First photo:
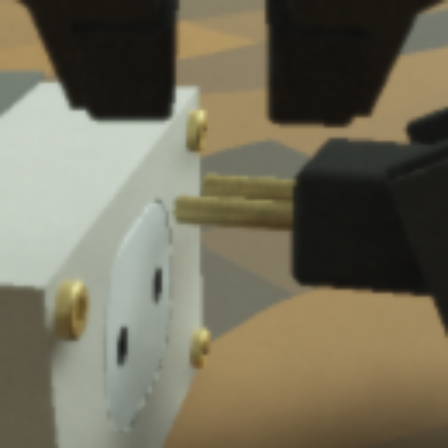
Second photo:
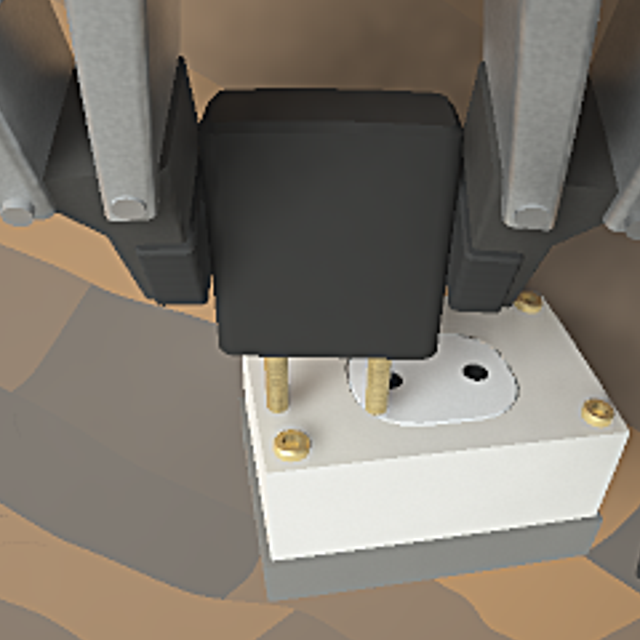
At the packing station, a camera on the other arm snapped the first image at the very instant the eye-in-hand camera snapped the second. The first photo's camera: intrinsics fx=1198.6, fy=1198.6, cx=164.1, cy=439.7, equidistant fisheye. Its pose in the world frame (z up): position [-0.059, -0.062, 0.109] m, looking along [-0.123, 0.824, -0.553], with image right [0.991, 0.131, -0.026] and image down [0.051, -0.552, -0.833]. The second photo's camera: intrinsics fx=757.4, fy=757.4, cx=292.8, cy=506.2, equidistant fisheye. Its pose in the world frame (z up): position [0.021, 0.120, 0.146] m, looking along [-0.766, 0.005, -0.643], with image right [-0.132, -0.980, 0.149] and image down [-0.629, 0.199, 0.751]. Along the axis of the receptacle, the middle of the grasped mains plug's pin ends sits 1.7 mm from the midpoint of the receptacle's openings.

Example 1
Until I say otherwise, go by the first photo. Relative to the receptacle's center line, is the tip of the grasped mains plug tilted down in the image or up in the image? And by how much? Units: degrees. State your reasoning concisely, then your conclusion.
Tip at (190,197)
30 mm back along its center line: (383,211)
If it were straight, that would be at (383,214)
The difference has a component of 3.0 px up in the image
At about 6.55 px/mm, that's 3.0 / 6.55 = 0.5 mm
Its back end leans asin(0.5 / 30) = 1° that way, so its tip points down in the image
Answer: Down, 1 degree
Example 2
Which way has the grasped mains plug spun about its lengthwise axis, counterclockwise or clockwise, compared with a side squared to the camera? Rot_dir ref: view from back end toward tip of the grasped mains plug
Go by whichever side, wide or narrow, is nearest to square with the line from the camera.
Counterclockwise
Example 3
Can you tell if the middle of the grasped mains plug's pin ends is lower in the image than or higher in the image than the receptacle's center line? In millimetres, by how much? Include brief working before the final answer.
Tip at (190,197), receptacle at (140,314)
Gap along the axis ≈ 1.7 mm
Pushed straight in, it lands at (179,197)
Its miss has a component of 120.1 px up in the image
Scale that way ≈ 6.7 px/mm
Offset = 120.1 / 6.7 = 17.9 mm
Answer: Higher, 17.9 mm
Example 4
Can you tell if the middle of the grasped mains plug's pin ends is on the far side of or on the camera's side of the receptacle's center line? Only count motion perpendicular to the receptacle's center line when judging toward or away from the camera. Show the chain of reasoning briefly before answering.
The first photo: tip at (190,197), receptacle at (140,314)
The second photo: tip at (326,408), receptacle at (432,375)
Let g be the gap along the axis, d the offset away from the first photo's camera, and s the offset downward in the first photo
s ≈ -17.9 mm
In the first photo it looks 5.9 mm out along the axis: 0.97 g + 0.25 d + 0.01 s = 5.9
In the second photo it looks -19.4 mm across the axis (right is positive): -1.0 d + 0.07 s = -19.4
Solving: g = 1.6 mm, d = 18.1 mm
Answer: Far side
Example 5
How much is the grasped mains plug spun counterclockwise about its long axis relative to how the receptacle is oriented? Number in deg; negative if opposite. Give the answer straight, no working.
-11
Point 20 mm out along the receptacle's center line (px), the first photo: (280,328)
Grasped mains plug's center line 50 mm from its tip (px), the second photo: (330,171)
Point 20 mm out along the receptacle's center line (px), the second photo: (443,296)
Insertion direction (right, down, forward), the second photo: [0.02, 0.65, 0.76]
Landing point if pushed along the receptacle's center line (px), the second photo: (326,414)
